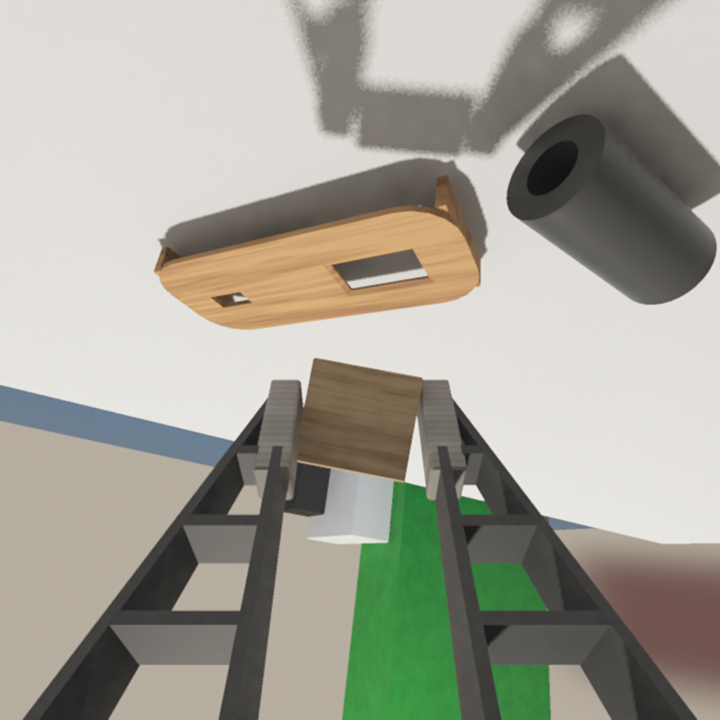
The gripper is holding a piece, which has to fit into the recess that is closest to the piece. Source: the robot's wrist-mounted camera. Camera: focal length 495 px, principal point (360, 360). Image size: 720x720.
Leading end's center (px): (368, 368)
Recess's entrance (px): (379, 273)
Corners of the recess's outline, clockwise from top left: (329, 267), (412, 251), (428, 280), (351, 293)
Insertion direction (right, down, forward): [0.12, -0.90, 0.42]
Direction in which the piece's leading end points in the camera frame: [0.18, -0.98, 0.06]
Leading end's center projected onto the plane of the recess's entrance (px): (384, 237)
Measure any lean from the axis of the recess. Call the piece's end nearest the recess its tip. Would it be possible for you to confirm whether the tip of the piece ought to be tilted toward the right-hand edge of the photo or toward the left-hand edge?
It ought to be tilted toward the left-hand edge.
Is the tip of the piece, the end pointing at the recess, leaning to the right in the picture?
Yes
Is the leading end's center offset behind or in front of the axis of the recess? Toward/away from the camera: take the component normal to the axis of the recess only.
In front
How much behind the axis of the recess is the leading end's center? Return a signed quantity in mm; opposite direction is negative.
-18
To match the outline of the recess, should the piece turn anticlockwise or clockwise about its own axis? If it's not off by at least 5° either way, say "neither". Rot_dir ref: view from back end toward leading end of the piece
Anticlockwise
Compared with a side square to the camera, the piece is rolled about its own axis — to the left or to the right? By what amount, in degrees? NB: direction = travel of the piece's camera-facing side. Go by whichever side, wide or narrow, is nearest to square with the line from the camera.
1° left
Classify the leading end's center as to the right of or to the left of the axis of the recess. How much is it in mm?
0 mm
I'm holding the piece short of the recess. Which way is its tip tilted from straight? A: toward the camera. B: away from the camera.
A
